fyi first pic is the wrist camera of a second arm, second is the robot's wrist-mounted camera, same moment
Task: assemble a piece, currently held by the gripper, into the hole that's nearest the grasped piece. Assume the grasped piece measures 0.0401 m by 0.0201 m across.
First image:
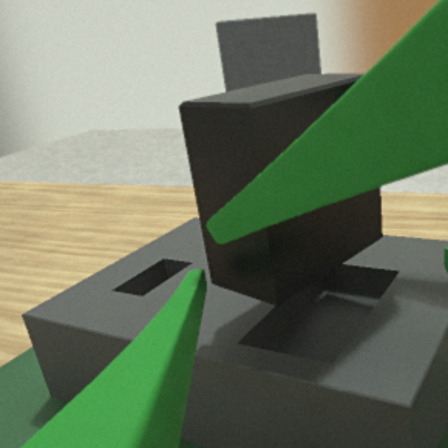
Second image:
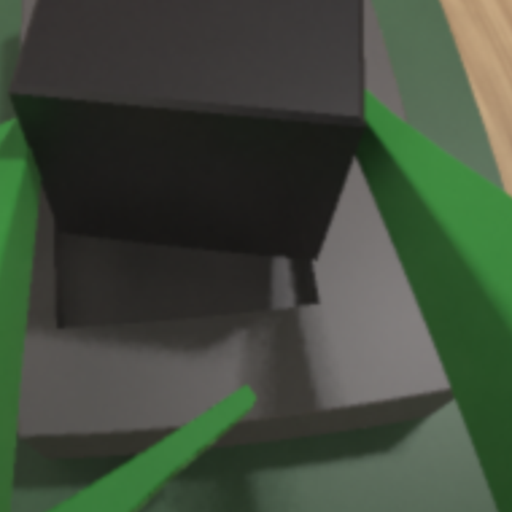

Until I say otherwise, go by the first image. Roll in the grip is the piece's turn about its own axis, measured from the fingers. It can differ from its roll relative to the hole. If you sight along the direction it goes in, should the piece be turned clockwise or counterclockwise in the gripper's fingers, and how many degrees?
Counterclockwise, 13 degrees

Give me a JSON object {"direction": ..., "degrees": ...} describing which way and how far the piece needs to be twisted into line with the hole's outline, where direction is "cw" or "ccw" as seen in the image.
{"direction": "ccw", "degrees": 13}

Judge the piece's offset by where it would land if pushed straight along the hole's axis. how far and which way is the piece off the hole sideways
4.6 mm left

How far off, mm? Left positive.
4.6 mm

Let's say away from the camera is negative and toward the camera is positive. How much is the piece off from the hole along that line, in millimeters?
-5.6 mm
